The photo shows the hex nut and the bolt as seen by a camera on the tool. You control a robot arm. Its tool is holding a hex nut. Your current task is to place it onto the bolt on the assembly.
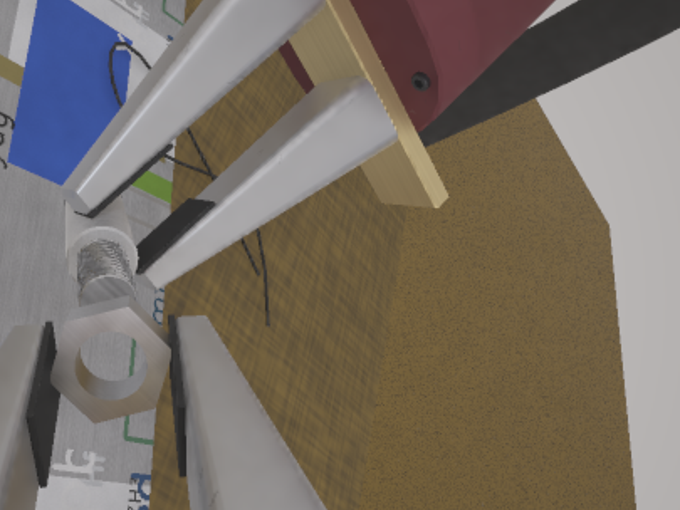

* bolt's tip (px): (108, 301)
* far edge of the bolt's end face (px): (112, 327)
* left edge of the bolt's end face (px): (79, 306)
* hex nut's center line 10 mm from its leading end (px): (111, 366)
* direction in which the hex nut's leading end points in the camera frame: [-0.10, -0.21, 0.97]
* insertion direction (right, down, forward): [-0.20, -0.43, 0.88]
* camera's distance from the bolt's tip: 12.3 cm
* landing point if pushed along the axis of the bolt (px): (110, 328)
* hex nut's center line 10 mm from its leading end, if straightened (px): (117, 377)
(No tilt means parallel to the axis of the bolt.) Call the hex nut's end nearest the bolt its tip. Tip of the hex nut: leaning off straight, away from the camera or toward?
Away
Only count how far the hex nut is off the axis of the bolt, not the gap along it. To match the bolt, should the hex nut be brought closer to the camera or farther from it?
Closer
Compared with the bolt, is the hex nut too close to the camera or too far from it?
Too far
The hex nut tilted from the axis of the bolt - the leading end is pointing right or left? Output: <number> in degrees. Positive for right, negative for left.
5
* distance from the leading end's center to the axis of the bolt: 6.0 mm
